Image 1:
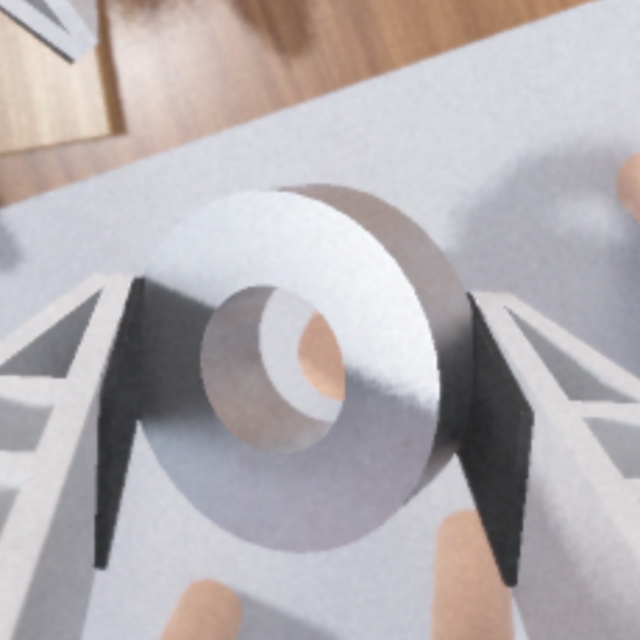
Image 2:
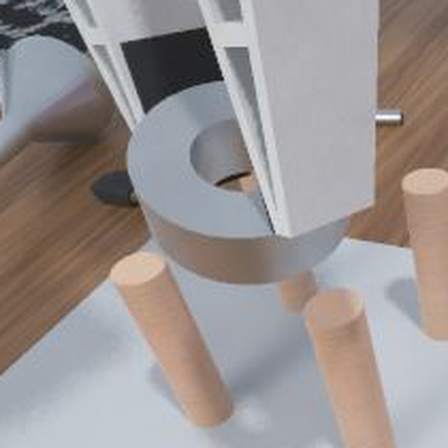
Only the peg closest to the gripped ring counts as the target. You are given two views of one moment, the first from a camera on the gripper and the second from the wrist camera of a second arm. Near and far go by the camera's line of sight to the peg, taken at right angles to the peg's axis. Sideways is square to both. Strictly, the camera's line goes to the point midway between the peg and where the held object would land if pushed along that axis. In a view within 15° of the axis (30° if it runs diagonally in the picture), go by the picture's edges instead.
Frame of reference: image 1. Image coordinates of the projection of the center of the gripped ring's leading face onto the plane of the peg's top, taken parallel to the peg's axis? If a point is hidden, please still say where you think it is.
(353, 282)
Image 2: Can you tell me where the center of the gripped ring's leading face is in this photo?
(251, 205)
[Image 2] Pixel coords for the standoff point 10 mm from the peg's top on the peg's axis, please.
(323, 270)
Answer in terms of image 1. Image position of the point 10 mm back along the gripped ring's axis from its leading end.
(281, 363)
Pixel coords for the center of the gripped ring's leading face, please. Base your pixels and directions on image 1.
(324, 344)
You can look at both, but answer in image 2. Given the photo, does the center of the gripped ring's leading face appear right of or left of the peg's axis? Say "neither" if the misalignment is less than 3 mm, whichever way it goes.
left
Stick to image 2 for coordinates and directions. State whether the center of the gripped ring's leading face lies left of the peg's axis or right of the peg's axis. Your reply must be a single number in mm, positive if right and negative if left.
-9.2
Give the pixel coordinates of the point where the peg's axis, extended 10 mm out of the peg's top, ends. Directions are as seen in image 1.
(336, 377)
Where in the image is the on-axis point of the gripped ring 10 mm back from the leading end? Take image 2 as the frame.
(244, 164)
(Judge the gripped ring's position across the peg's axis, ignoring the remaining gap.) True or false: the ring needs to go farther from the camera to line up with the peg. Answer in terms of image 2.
True
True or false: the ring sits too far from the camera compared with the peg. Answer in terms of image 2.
False
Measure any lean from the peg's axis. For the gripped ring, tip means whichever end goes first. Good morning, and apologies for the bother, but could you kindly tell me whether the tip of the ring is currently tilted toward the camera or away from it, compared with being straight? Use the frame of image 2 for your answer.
Away
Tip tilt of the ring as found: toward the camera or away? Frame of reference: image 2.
As found, the tip is tilted 18° away from the camera.
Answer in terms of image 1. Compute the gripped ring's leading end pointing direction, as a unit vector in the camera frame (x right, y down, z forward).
[0.49, 0.04, 0.87]
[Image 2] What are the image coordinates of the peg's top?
(333, 307)
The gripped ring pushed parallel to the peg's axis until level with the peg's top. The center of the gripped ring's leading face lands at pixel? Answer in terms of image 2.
(294, 331)
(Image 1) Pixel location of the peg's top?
(344, 354)
